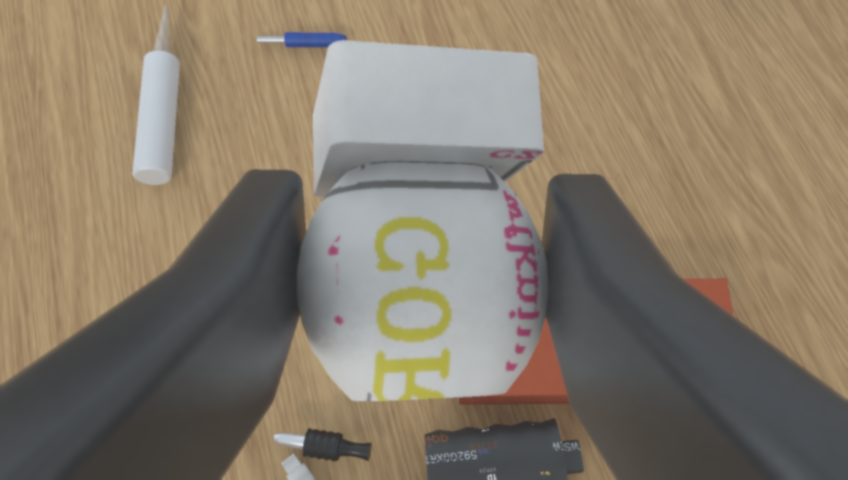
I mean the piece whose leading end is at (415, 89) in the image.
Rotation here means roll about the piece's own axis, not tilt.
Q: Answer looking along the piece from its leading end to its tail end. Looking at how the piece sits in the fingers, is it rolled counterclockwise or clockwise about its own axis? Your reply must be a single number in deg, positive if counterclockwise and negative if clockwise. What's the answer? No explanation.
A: 13.5
